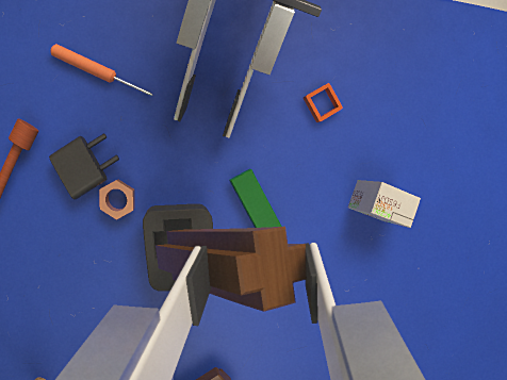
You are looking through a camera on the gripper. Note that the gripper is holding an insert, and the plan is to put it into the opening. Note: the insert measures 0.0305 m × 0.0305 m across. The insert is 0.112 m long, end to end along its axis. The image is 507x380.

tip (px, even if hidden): (179, 254)
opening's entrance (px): (179, 244)
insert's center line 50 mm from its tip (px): (210, 259)
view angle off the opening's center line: 12°
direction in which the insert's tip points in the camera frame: [-0.57, 0.27, 0.77]
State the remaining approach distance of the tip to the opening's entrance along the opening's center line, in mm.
Can't tell exactly from nearly end-on: probably 22 to 51 mm. A look from the side would help.
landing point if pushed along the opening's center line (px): (178, 243)
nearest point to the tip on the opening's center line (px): (179, 255)
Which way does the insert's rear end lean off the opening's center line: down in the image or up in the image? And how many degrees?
up, 10°
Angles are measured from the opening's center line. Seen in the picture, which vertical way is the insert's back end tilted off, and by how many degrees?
Up, 10°
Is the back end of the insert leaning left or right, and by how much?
Right, 18°
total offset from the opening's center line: 0.9 mm
